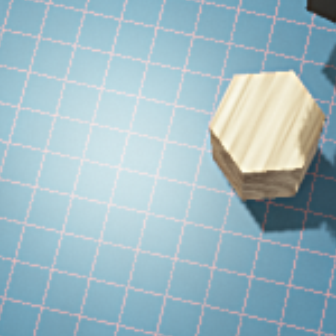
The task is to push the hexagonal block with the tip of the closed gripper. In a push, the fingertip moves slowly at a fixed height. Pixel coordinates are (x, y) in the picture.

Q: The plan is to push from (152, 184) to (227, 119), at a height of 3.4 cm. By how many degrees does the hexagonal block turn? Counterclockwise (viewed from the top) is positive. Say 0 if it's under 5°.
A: -23
